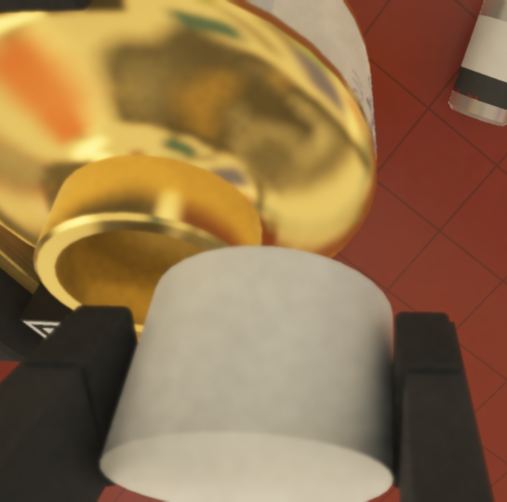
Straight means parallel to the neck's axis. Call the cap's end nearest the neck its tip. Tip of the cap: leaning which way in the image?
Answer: Right
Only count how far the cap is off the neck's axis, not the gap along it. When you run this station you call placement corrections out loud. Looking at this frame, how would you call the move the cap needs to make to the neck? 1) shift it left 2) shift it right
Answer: 1
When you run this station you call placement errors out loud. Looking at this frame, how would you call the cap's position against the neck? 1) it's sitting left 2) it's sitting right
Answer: 2
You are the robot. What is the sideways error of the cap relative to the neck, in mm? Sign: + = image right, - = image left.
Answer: +23.3 mm
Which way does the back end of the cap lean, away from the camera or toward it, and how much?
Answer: Away from the camera, 1.6 degrees.
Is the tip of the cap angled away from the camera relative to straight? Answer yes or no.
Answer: no
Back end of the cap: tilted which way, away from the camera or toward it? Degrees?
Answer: Away from the camera, 1.6°
